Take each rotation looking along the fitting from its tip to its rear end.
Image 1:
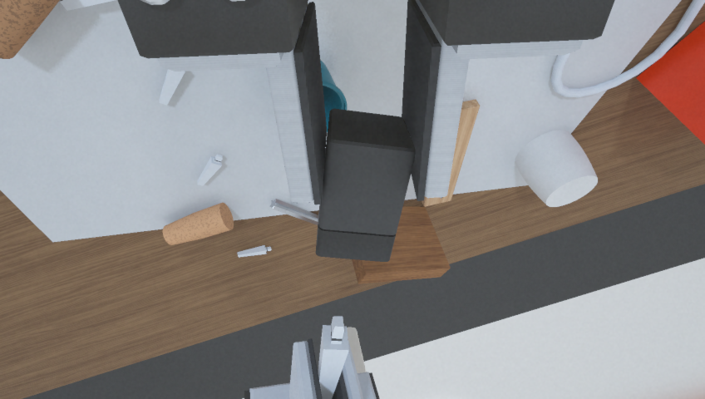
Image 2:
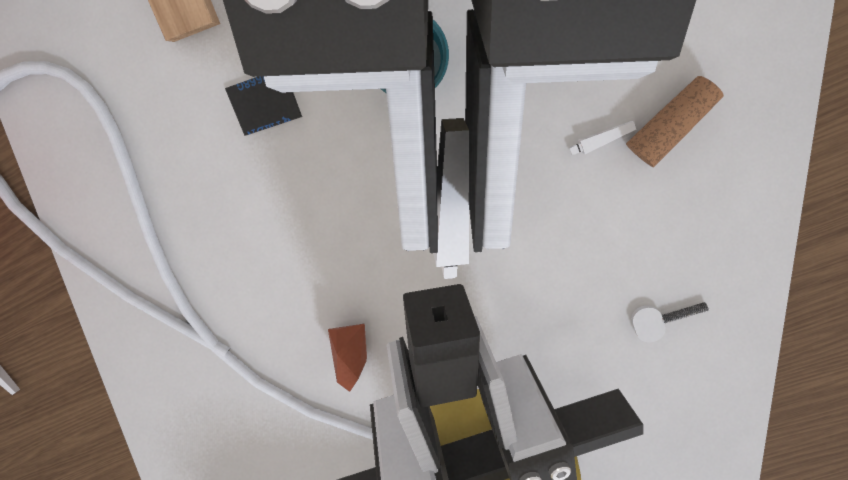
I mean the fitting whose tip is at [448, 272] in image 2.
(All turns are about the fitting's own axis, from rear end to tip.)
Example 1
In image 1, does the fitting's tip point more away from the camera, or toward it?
Toward
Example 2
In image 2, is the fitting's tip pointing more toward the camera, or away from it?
Away
